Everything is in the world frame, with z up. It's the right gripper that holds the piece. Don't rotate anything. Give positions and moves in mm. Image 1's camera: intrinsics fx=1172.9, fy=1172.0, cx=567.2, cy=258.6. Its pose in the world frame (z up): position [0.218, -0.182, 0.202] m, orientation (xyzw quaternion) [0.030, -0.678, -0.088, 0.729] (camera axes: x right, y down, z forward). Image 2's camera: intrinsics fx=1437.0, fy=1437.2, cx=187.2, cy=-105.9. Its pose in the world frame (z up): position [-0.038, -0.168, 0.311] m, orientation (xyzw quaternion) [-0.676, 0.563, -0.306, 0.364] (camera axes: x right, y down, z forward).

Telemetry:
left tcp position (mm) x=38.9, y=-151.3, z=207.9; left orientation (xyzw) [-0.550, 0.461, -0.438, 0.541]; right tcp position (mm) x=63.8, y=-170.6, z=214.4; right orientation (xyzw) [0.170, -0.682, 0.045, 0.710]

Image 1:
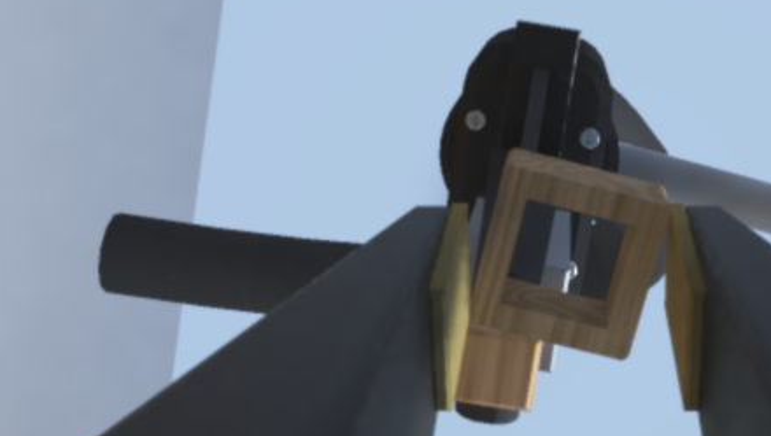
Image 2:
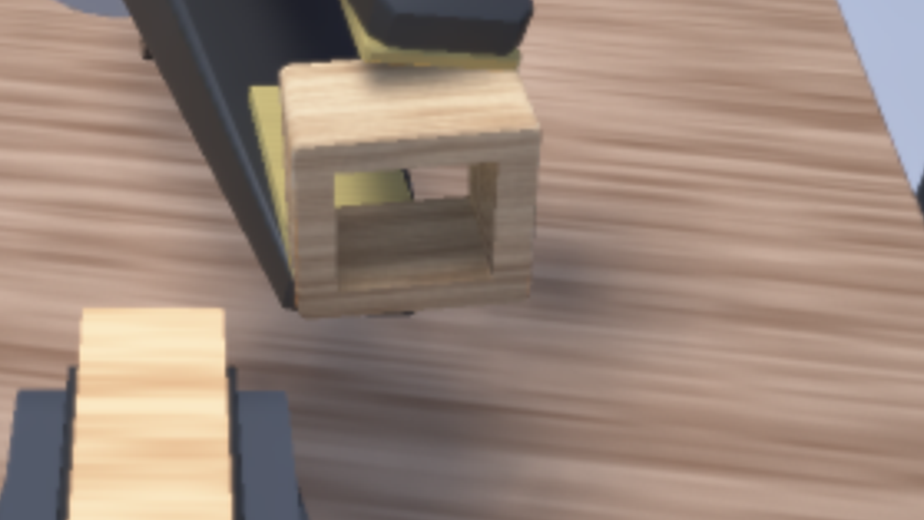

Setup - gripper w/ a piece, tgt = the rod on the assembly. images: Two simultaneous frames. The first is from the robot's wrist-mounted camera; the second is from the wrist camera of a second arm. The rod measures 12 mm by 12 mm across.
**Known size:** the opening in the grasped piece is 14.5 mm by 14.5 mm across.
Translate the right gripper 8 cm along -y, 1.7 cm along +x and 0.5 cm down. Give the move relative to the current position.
x=17.0, y=-80.0, z=-5.0
